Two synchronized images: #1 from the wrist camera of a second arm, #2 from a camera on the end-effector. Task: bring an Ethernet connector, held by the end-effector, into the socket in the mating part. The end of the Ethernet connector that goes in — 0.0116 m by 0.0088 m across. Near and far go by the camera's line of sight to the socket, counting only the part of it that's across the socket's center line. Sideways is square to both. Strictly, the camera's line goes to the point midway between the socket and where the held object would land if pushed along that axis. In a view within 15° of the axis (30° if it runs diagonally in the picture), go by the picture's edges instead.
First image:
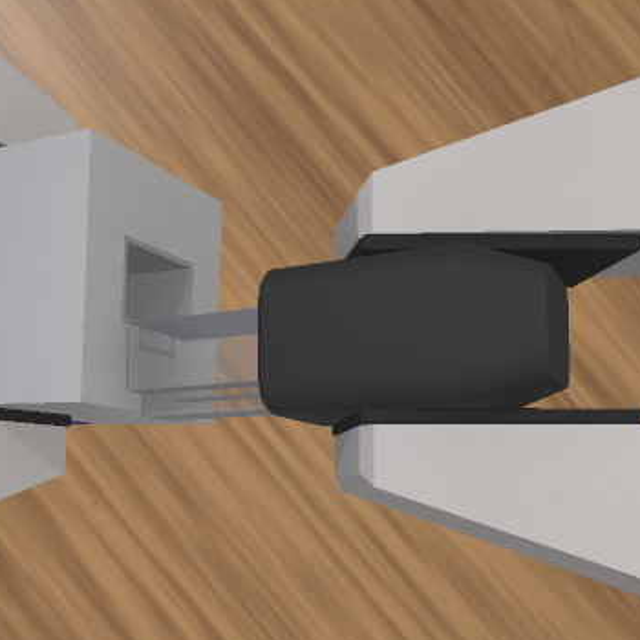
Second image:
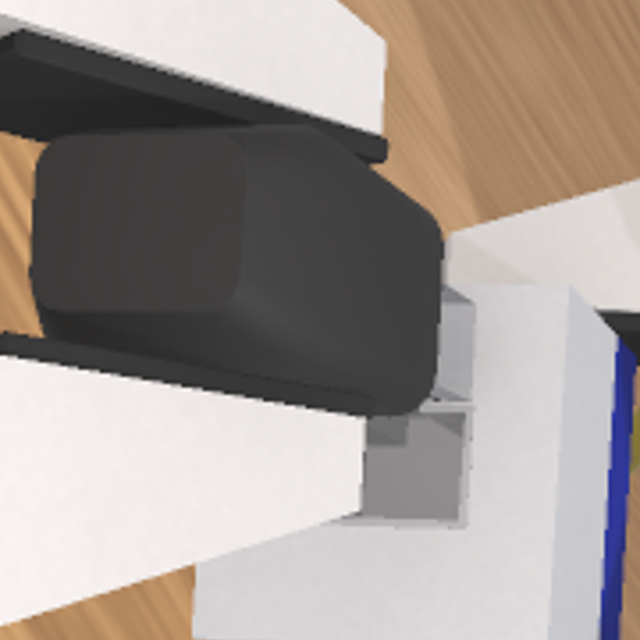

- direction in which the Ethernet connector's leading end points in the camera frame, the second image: [0.27, 0.01, 0.96]
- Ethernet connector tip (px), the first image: (154, 364)
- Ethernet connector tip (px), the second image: (395, 352)
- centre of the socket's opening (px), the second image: (376, 464)
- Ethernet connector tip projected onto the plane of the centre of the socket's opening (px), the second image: (396, 353)
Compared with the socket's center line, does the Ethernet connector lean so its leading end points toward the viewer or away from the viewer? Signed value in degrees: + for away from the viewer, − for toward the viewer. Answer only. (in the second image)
0
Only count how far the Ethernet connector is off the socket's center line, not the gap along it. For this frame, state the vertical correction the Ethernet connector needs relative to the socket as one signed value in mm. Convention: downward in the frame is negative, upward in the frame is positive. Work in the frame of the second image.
-7.3 mm
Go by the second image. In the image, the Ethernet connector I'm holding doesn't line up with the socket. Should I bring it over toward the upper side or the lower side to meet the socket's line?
lower
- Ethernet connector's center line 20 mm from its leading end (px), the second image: (279, 294)
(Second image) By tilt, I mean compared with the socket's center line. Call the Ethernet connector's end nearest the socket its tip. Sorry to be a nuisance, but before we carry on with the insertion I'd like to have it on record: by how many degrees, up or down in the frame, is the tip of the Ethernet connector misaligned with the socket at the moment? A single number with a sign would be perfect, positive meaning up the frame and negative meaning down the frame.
+3°
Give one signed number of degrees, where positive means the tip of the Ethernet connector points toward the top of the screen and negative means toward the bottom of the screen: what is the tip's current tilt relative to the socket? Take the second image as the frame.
3
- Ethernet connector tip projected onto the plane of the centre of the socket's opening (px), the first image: (151, 365)
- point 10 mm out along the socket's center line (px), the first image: (246, 283)
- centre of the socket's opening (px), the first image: (159, 291)
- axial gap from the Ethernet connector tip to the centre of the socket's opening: 0.4 mm
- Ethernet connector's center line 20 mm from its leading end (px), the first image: (344, 347)
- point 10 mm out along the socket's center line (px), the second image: (325, 440)
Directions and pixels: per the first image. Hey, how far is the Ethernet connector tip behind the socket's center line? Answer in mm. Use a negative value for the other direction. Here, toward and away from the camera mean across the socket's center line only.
-2.5
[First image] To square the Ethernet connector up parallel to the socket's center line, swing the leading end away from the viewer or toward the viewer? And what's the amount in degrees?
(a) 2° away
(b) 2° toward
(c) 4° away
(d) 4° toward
a
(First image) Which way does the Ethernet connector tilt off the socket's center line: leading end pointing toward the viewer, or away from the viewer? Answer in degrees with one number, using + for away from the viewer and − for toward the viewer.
-2
